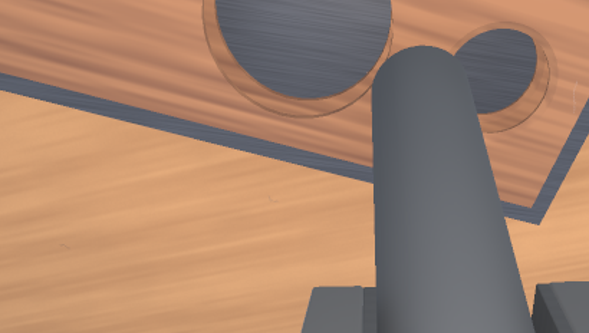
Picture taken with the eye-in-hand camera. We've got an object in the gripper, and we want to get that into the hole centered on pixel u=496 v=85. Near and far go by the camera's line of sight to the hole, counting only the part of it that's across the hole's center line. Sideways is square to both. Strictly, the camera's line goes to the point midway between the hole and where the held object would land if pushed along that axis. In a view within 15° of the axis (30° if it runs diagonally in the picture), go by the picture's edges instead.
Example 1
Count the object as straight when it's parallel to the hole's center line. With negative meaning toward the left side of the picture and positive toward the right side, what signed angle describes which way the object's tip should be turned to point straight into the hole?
-4°
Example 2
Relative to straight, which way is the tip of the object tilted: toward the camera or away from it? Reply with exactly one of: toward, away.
toward
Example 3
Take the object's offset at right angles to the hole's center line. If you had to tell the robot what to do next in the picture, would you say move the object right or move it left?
I'd say move it right.
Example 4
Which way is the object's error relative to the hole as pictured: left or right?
Left
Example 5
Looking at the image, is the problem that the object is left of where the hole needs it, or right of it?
It's left of it.
